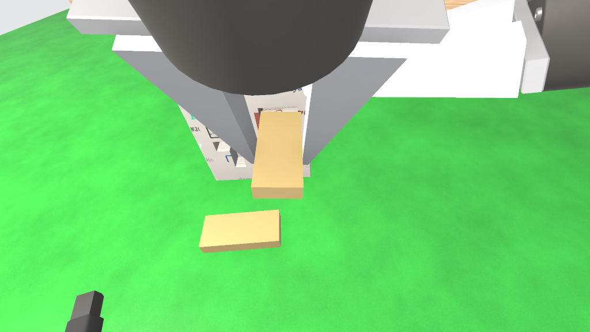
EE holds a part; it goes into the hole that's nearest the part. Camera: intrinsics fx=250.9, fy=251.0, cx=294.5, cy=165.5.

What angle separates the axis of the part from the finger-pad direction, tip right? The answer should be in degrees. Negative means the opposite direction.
-1
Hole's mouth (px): (278, 113)
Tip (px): (281, 118)
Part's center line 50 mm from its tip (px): (278, 168)
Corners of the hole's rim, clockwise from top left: (257, 108), (297, 105), (298, 119), (260, 121)
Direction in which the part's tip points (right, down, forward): [0.00, -0.78, 0.63]
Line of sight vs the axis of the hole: 37°
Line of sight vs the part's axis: 40°
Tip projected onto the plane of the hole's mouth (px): (281, 112)
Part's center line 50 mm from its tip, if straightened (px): (277, 166)
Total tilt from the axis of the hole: 3°
